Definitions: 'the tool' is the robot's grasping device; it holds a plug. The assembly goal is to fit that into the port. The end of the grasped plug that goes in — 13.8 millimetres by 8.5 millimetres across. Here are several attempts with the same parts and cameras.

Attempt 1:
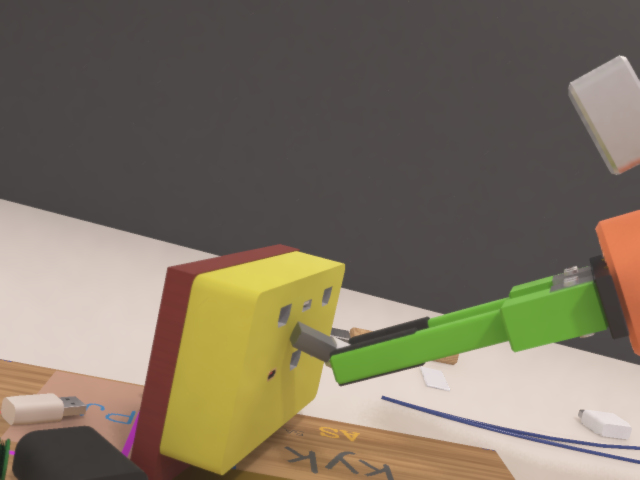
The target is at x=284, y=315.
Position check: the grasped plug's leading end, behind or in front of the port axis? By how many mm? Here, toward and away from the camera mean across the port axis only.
10.4 mm behind

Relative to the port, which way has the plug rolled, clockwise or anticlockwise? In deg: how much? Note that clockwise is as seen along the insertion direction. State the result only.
1 deg clockwise

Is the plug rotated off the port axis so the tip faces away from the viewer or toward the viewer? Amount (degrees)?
31 deg toward

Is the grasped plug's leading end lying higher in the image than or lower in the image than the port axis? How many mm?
6.4 mm lower
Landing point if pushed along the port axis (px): x=286, y=331
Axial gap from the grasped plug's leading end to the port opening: 4.0 mm

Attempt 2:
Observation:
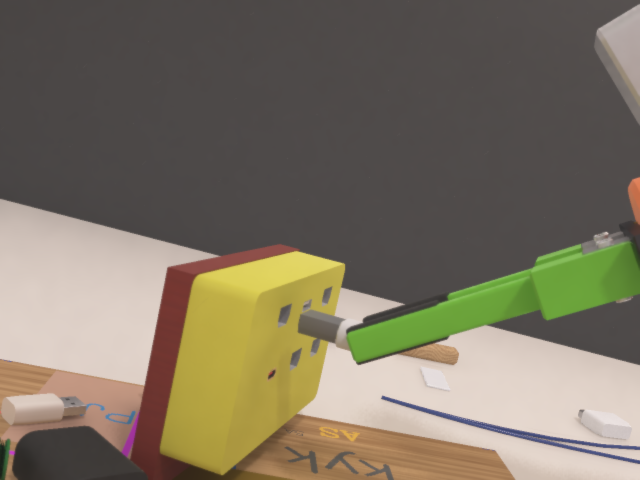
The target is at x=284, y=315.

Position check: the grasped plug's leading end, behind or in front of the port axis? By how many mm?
0.0 mm

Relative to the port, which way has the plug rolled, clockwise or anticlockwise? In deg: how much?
0 deg

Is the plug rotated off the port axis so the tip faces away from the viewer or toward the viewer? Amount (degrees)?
0 deg

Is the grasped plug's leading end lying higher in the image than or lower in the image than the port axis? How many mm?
0.0 mm
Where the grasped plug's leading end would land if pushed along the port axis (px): x=284, y=315
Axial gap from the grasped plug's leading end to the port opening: 8.6 mm

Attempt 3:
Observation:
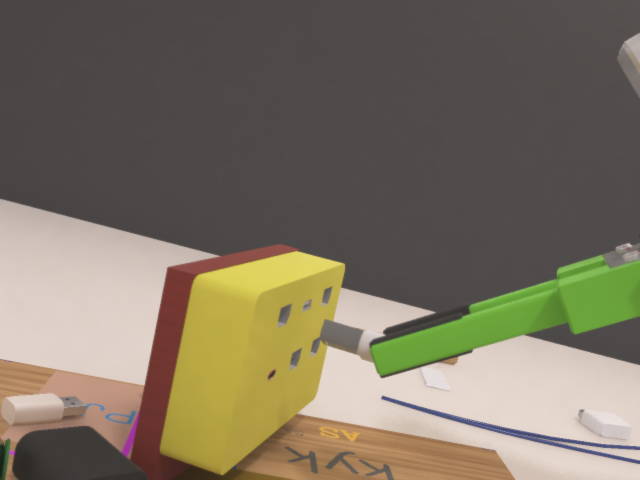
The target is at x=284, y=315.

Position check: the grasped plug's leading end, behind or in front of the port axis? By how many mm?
2.1 mm behind

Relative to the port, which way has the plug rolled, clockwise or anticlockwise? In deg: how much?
25 deg clockwise

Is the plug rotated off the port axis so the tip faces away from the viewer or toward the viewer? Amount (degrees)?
2 deg away

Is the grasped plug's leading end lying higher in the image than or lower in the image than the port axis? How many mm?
2.1 mm lower
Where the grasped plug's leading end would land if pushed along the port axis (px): x=284, y=320
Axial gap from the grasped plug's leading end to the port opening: 18.5 mm

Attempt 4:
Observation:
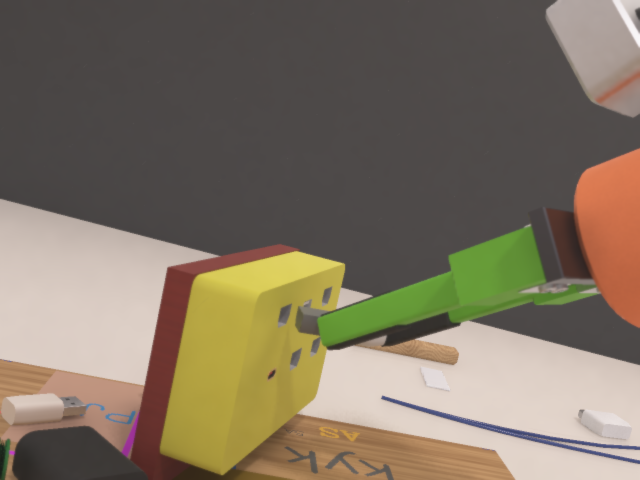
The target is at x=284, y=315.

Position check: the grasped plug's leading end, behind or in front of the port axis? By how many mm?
3.1 mm in front

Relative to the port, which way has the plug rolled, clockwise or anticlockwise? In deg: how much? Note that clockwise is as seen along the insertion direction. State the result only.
0 deg

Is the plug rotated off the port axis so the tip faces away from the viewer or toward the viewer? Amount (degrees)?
27 deg toward

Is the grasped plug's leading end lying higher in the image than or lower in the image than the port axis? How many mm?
0.1 mm higher
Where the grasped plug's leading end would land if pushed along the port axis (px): x=282, y=314
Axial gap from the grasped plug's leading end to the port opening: 7.4 mm

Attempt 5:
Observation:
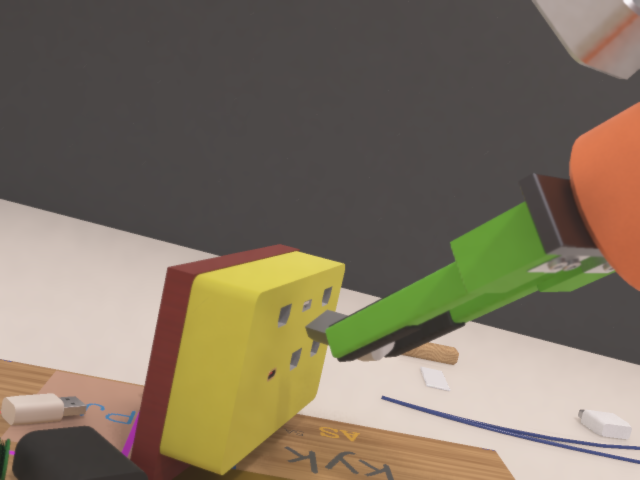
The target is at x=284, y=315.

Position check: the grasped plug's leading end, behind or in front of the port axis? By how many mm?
3.5 mm behind

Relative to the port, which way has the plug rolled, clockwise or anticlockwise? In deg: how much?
30 deg anticlockwise

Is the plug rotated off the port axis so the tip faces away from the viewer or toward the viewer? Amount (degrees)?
30 deg away

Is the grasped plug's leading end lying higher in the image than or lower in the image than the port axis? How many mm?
0.3 mm lower
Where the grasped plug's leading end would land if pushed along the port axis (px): x=286, y=317
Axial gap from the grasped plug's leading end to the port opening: 14.7 mm

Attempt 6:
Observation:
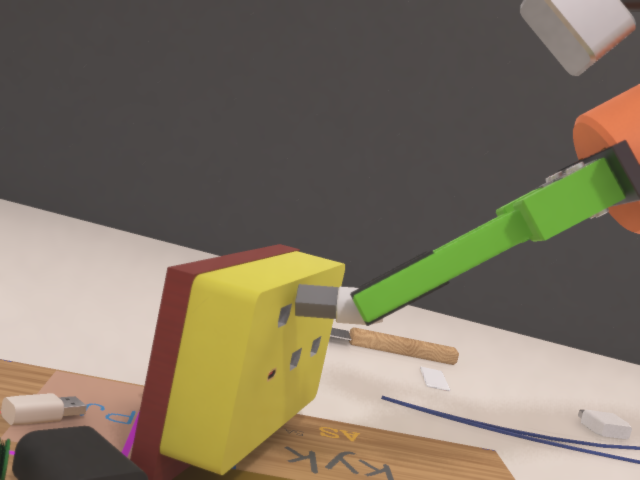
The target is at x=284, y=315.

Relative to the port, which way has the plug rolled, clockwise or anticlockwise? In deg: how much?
24 deg anticlockwise

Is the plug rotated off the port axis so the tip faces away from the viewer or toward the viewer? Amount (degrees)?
11 deg toward

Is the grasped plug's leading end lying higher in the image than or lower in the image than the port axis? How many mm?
7.3 mm higher
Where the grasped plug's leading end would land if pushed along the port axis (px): x=289, y=299
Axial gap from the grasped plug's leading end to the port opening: 3.4 mm

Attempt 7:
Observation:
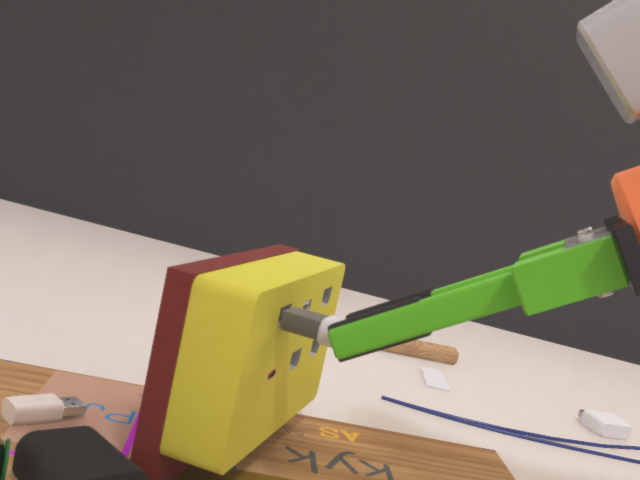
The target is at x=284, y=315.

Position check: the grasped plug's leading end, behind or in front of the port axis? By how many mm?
3.1 mm in front

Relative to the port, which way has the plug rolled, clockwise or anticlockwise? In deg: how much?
0 deg

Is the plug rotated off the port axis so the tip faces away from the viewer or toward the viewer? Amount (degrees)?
3 deg away

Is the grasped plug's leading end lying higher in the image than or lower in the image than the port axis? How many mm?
0.7 mm lower
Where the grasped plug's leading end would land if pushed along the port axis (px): x=281, y=316
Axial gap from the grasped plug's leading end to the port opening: 2.3 mm

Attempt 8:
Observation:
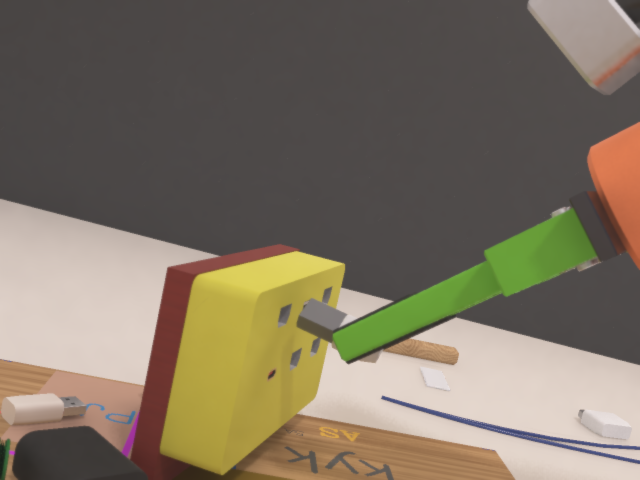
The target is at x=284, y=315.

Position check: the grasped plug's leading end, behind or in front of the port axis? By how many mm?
3.2 mm behind

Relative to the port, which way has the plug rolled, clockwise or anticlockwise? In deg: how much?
25 deg anticlockwise

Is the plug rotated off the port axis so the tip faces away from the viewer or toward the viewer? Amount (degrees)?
6 deg toward

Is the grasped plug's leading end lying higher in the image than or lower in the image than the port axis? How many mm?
3.1 mm higher
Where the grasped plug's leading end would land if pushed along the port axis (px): x=288, y=309
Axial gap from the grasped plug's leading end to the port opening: 6.7 mm
